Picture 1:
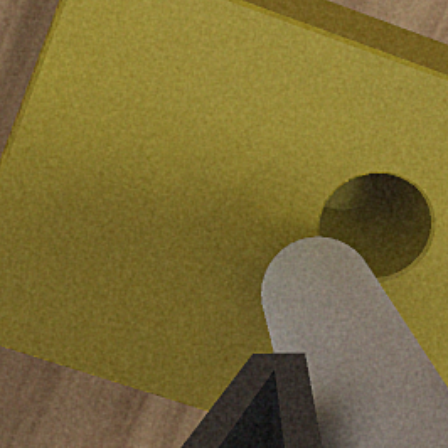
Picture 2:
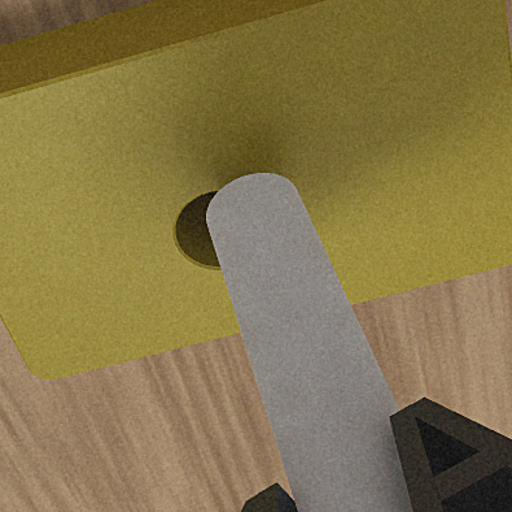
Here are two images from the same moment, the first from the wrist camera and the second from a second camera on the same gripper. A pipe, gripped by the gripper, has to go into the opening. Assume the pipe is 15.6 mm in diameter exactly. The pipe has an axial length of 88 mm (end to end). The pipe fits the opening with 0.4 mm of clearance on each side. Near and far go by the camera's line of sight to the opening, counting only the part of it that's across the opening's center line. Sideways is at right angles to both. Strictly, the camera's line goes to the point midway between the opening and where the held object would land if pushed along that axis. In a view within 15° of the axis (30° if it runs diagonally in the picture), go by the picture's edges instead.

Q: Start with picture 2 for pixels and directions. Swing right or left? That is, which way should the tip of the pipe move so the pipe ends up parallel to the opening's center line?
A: right
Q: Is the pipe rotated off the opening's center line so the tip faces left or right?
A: left
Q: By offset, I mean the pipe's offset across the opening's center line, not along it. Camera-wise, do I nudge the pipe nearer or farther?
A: farther
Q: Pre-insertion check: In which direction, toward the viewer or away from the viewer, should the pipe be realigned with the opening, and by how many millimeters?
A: Away from the viewer, 9.4 mm
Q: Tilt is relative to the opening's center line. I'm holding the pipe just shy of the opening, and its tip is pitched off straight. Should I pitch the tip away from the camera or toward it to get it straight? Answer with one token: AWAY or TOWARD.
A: AWAY
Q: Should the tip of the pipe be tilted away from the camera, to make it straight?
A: Yes
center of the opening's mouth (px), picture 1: (375, 227)
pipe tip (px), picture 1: (318, 294)
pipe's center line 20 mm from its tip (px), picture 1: (341, 346)
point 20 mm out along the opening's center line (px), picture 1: (412, 303)
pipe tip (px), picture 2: (253, 209)
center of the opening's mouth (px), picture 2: (221, 231)
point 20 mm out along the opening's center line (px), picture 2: (229, 307)
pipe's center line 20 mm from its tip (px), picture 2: (290, 306)
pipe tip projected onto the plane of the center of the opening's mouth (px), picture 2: (248, 182)
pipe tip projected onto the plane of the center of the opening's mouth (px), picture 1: (308, 263)
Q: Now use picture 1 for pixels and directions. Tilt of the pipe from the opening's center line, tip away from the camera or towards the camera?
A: away
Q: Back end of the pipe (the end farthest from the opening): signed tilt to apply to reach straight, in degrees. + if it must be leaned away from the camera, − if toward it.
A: 13.6°
